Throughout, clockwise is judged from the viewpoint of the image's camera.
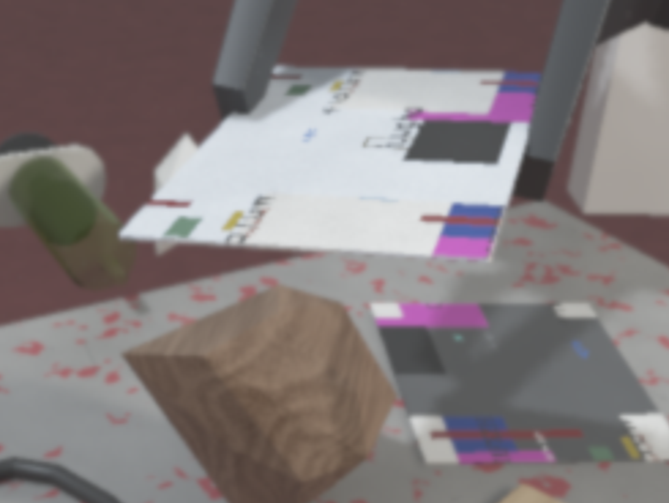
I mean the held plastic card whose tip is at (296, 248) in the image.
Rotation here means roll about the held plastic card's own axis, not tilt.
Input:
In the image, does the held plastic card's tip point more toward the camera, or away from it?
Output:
Toward
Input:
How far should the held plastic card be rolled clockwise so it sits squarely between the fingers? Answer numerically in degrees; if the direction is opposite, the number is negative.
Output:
11.0
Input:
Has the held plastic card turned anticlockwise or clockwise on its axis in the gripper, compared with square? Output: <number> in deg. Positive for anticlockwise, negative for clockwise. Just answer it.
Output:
11.0
